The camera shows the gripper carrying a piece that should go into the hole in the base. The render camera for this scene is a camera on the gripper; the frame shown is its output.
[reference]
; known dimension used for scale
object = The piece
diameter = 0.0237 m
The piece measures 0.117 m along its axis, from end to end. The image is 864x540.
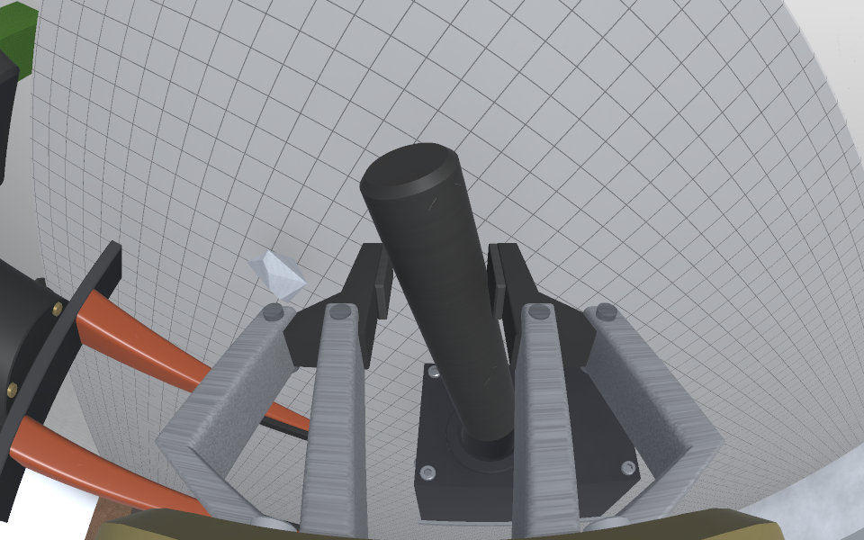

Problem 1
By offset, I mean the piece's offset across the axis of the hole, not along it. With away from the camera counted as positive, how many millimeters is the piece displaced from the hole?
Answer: 1.4 mm

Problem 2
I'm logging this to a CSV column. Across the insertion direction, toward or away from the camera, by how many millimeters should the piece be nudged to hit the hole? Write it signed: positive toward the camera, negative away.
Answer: 1.4

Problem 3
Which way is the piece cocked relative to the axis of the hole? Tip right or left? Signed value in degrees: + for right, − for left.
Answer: 13

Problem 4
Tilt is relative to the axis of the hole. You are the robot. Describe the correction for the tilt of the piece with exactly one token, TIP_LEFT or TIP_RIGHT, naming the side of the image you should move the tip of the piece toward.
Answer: TIP_LEFT
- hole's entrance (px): [489, 432]
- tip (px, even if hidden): [490, 417]
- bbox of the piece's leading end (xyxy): [467, 397, 514, 438]
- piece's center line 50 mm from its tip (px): [467, 346]
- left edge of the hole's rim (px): [461, 427]
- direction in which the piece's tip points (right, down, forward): [0.25, 0.73, 0.64]
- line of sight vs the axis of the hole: 27 degrees
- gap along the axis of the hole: 11.0 mm
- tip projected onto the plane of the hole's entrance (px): [488, 429]
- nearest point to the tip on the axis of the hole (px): [491, 420]
